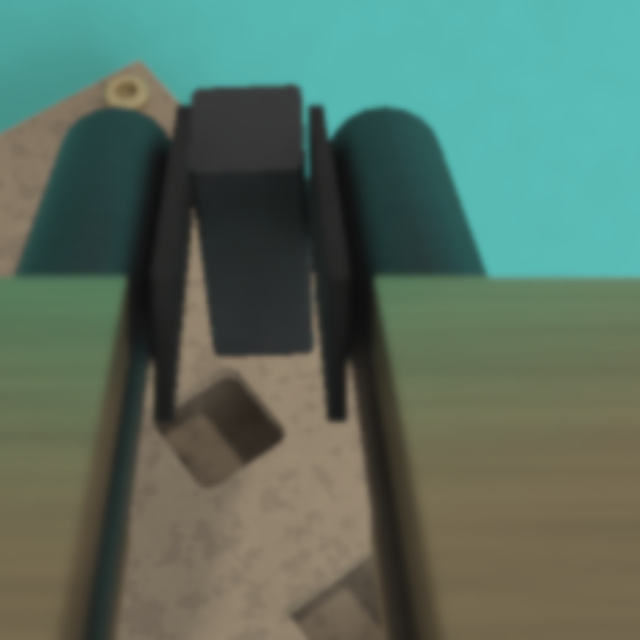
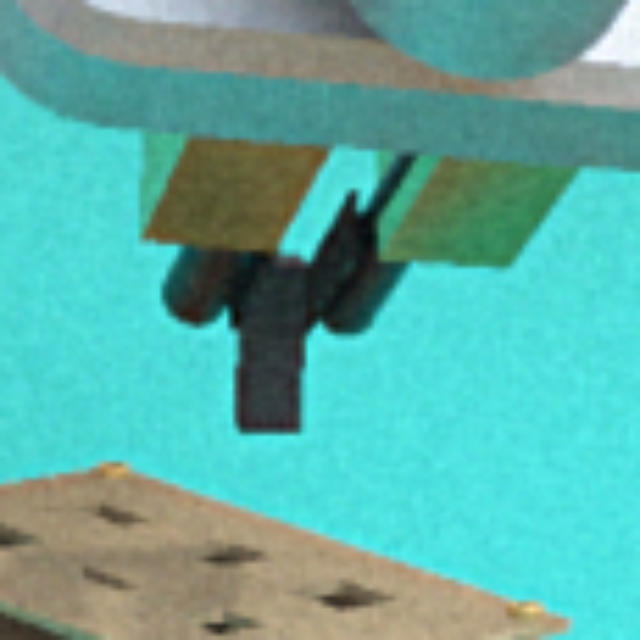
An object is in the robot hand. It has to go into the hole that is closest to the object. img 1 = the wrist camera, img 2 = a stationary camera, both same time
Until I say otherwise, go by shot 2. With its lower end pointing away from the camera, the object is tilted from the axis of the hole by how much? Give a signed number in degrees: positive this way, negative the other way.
-2
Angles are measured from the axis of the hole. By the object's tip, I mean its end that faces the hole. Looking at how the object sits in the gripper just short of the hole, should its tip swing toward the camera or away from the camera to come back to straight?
Its tip should swing 2° away from the camera.
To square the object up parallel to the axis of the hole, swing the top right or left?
Right
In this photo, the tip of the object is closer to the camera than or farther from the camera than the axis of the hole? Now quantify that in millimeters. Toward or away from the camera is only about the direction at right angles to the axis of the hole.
1 mm farther
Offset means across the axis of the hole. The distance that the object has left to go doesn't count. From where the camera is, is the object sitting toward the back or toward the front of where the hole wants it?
back
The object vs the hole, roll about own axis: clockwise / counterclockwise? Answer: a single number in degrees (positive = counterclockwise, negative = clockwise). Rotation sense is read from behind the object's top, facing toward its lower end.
-36
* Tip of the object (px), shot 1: (263, 313)
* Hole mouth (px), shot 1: (218, 425)
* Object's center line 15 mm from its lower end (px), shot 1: (255, 223)
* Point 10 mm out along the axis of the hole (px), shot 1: (214, 379)
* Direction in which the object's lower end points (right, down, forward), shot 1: [0.06, 0.72, 0.69]
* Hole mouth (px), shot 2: (224, 553)
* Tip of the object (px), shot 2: (267, 428)
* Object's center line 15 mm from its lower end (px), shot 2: (270, 340)
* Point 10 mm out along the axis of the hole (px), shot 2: (229, 496)
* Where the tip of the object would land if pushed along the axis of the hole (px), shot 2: (256, 553)
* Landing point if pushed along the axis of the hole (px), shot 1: (266, 420)
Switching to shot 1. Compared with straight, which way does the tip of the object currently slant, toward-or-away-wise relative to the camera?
Toward the camera
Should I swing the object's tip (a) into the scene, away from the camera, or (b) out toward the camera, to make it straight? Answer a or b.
a
